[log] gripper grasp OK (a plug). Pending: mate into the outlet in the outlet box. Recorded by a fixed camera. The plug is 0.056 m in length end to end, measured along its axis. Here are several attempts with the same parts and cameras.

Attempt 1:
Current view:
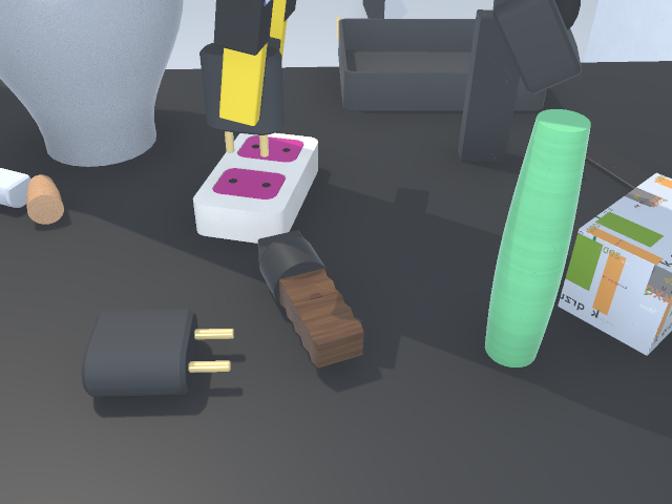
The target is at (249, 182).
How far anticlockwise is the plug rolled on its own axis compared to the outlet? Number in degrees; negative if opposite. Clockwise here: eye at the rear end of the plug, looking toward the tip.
0

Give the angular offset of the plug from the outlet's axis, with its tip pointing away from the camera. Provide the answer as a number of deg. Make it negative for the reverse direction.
0

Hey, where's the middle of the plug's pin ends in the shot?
(247, 153)

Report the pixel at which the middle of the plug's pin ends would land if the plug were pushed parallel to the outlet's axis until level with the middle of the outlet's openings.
(249, 182)

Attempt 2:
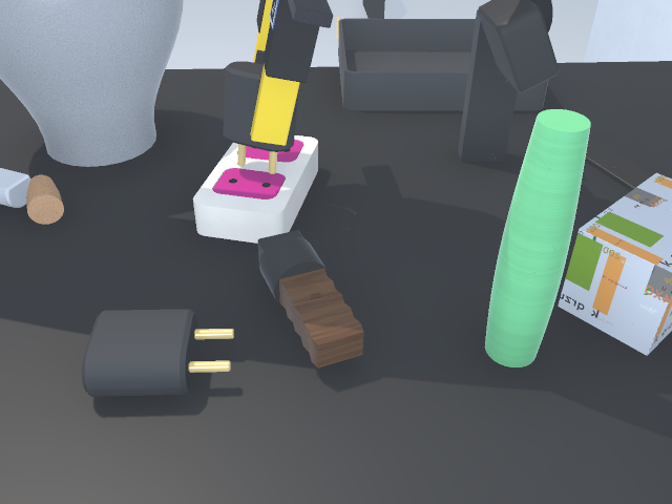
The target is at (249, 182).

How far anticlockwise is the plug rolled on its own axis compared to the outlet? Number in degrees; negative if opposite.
-8

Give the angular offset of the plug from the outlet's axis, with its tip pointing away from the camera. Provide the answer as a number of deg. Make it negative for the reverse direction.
-5

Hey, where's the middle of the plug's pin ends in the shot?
(256, 169)

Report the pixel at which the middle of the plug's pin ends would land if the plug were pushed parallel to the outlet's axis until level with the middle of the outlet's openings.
(256, 171)

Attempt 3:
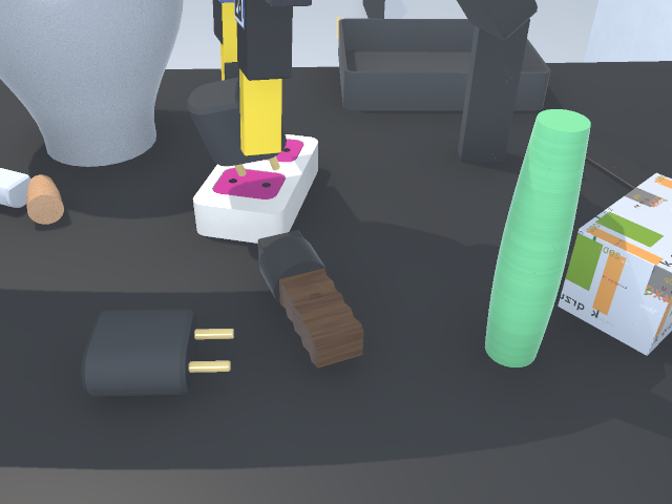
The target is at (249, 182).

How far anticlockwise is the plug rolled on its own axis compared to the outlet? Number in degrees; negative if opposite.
13

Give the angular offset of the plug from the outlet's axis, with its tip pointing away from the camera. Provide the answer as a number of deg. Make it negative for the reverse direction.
16

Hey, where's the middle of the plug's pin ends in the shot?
(259, 171)

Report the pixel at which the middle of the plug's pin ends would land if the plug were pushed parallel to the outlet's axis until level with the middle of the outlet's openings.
(260, 182)

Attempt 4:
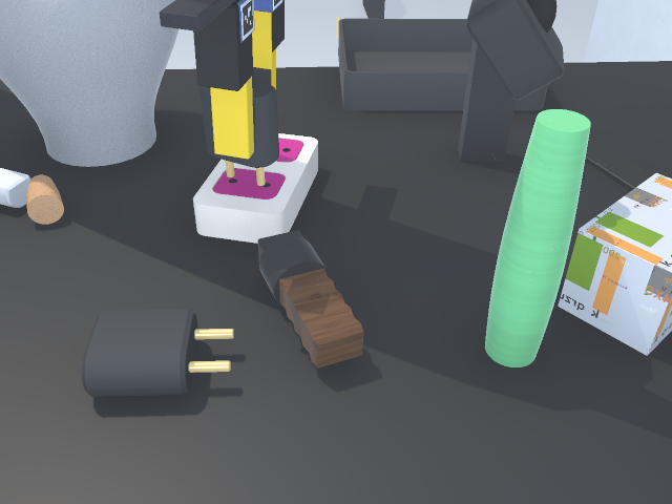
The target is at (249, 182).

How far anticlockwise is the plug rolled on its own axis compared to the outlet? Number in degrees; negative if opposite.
-12

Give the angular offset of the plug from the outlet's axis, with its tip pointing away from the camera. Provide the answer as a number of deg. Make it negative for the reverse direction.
3

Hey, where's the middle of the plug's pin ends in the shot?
(245, 180)

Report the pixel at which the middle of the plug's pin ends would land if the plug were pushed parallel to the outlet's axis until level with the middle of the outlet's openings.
(246, 182)

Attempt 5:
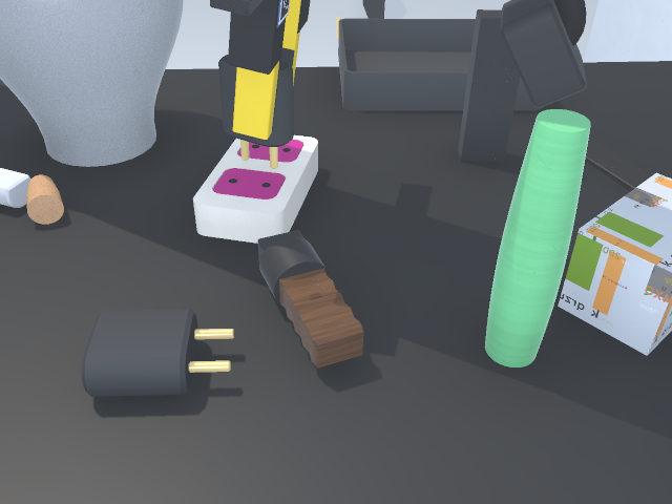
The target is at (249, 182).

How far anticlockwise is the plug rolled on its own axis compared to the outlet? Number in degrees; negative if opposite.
-18

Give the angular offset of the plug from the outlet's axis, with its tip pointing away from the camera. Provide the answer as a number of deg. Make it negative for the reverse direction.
-2

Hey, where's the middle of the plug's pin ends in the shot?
(259, 163)

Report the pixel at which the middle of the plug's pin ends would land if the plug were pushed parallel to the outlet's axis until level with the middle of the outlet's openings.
(260, 178)

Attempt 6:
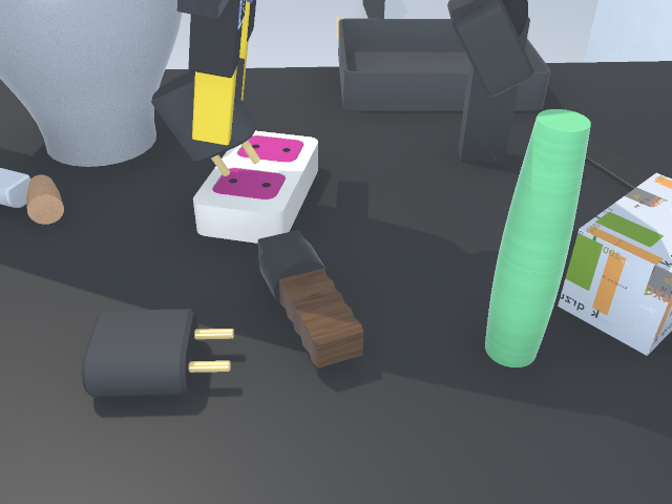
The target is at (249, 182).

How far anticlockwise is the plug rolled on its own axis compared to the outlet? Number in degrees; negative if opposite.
9

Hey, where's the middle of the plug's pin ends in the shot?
(242, 168)

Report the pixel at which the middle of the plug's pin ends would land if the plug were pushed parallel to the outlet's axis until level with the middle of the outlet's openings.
(243, 181)

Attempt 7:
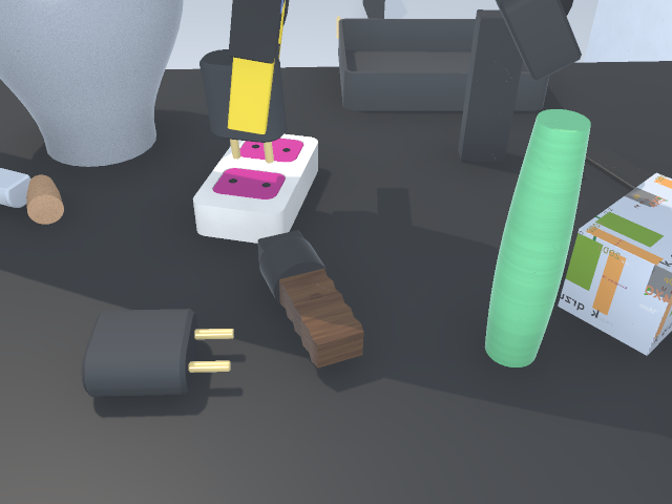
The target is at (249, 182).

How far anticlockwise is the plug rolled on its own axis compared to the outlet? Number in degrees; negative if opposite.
-5

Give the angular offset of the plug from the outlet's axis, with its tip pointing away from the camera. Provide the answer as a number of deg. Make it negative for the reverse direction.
1

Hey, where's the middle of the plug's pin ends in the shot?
(253, 159)

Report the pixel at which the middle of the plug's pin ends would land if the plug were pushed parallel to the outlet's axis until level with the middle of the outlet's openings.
(254, 184)

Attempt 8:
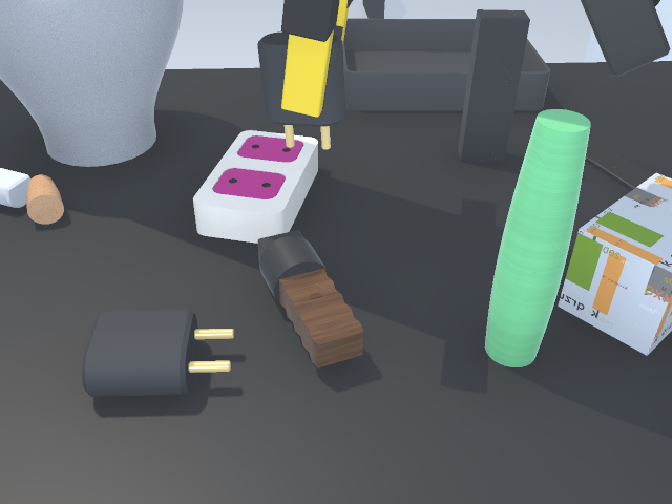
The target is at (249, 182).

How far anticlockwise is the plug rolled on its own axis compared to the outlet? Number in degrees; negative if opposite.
0

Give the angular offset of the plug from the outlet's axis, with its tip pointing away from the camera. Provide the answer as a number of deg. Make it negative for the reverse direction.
-1

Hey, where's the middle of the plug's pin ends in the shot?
(308, 147)

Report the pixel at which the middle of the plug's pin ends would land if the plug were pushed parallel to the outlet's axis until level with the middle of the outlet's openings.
(308, 192)
